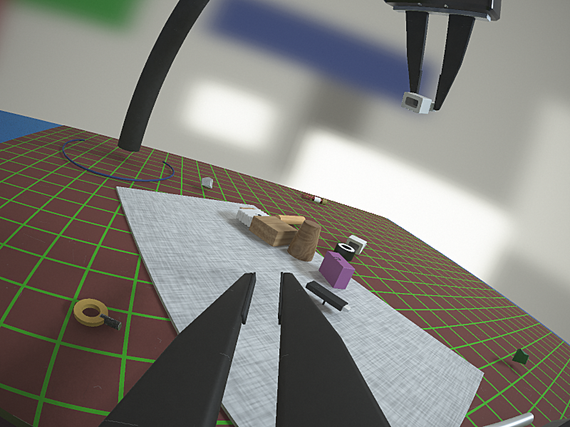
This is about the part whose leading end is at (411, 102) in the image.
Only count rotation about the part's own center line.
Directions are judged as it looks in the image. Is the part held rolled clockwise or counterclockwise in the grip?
clockwise

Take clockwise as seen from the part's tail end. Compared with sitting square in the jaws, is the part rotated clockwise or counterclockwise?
counterclockwise
